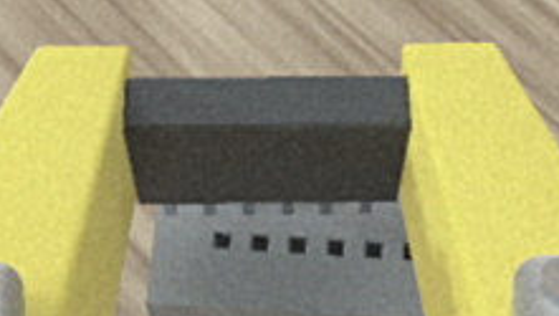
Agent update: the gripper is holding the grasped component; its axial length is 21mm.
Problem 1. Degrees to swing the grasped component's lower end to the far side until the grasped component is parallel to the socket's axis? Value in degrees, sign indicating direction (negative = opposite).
0

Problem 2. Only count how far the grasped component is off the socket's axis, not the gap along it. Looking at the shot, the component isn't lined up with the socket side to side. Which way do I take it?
Right

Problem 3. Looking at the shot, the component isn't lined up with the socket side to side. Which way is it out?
Left

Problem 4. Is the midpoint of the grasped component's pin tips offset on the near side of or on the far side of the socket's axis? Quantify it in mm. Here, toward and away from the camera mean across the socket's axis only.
Far side, 1.8 mm

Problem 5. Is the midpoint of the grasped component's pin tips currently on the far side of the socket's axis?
Yes

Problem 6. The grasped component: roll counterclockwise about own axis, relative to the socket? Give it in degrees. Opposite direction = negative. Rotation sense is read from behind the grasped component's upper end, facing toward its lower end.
4

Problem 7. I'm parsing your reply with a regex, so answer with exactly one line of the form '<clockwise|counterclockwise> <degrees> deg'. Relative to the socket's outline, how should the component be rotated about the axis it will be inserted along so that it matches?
clockwise 4 deg
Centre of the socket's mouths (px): [317, 246]
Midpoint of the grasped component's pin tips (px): [268, 209]
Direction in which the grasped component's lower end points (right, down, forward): [0.00, 0.53, 0.85]
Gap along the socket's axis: 3.9 mm
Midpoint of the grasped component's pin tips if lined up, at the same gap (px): [318, 230]
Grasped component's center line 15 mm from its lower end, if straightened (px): [267, 136]
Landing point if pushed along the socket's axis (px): [268, 225]
